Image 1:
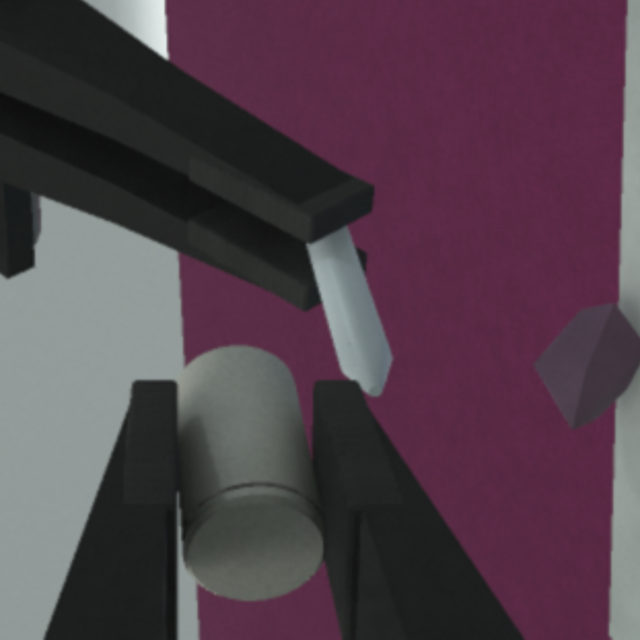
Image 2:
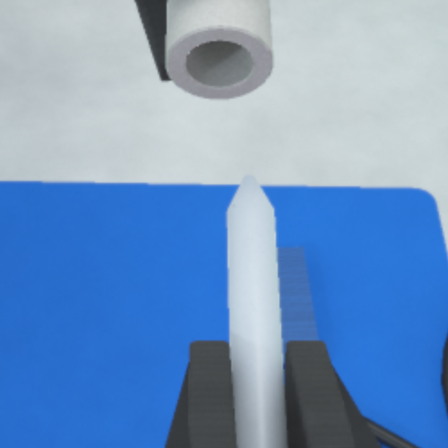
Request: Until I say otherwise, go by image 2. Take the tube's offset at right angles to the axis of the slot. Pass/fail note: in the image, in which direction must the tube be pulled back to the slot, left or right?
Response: Left

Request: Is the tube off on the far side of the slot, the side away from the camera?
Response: Yes

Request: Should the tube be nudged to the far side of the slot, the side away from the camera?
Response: No
